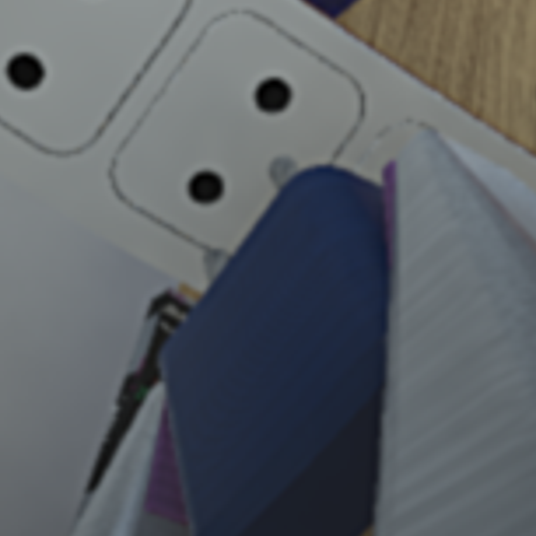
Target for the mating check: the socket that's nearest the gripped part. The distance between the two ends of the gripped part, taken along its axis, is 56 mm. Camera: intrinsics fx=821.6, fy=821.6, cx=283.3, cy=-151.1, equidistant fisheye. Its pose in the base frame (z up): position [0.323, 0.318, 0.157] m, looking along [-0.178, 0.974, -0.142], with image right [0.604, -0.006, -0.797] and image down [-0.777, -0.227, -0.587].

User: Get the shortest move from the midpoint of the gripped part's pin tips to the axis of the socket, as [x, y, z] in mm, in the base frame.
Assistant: [7.0, 2.2, 5.5]

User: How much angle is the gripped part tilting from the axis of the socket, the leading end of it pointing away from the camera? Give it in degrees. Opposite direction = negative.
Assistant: -9

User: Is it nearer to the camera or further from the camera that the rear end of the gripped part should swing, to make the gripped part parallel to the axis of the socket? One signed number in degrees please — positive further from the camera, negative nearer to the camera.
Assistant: -9

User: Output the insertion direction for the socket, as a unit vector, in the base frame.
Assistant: [-0.30, 0.95, 0.00]

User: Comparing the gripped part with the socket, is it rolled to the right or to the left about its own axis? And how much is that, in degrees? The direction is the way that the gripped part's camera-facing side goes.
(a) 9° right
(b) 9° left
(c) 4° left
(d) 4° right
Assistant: c

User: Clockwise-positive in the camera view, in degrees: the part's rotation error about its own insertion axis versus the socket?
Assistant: -4°

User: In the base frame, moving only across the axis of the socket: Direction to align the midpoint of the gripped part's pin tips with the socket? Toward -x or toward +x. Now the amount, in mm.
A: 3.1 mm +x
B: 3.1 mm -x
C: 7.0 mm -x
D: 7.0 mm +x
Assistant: D

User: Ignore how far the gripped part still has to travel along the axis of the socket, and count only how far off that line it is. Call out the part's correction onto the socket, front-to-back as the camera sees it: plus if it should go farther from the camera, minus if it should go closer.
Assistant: -8.7 mm

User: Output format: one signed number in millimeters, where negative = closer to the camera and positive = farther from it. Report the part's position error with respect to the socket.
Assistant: 8.7

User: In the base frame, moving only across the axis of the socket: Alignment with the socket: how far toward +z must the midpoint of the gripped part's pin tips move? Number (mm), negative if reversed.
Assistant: 5.5
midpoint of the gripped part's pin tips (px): [248, 213]
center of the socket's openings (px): [239, 142]
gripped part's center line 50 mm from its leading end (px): [340, 446]
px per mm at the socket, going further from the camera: 5.7
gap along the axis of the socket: 7.8 mm
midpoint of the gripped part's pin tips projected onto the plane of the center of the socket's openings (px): [241, 194]
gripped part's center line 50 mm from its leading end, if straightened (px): [323, 402]
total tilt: 9°
